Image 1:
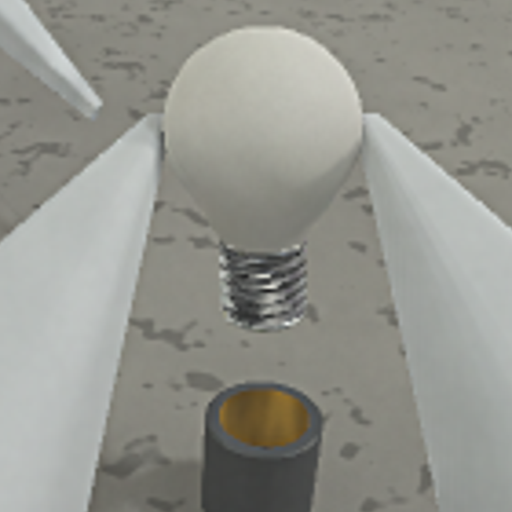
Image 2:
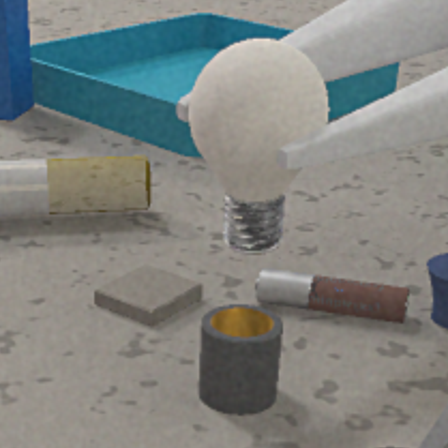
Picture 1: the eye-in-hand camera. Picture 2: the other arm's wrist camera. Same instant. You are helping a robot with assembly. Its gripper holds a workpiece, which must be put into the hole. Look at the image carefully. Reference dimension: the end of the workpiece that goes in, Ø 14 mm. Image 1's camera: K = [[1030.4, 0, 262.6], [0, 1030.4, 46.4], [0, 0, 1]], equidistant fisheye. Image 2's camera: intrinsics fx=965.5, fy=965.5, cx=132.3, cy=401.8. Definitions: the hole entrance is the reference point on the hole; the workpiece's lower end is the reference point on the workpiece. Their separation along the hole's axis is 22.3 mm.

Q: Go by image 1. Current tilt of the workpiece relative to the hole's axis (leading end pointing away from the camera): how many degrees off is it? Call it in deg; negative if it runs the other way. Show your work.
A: If it were straight, the workpiece would be seen about 55° from end-on
It's seen about 61° from end-on
Its top leans 61 - 55 = 6° farther from the camera, so its leading end points closer to the camera
Answer: -6

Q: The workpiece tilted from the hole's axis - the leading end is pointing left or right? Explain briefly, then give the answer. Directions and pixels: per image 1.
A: Leading end at (263, 312)
30 mm back along its center line: (263, 136)
If it were straight, that would be at (277, 144)
The difference has a component of 15.6 px left
At about 6.76 px/mm, that's 15.6 / 6.76 = 2.3 mm
Its top leans asin(2.3 / 30) = 4° that way, so its leading end points right
Answer: right

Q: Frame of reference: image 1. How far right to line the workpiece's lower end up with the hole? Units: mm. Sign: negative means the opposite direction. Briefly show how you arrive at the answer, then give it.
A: Leading end at (263, 312), hole at (264, 417)
Gap along the axis ≈ 22.3 mm
Pushed straight in, it lands at (253, 416)
Its miss has a component of 10.8 px left
Scale that way ≈ 5.84 px/mm
Offset = 10.8 / 5.84 = 1.8 mm
Answer: 1.8
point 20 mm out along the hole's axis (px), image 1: (273, 324)
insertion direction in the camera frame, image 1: [-0.07, 0.93, 0.35]
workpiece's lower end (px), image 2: (252, 241)
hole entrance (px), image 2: (242, 322)
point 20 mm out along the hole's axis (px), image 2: (246, 247)
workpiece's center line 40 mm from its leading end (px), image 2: (259, 73)
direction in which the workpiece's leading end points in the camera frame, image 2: [0.04, 0.77, 0.64]
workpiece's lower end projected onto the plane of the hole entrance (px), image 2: (247, 324)
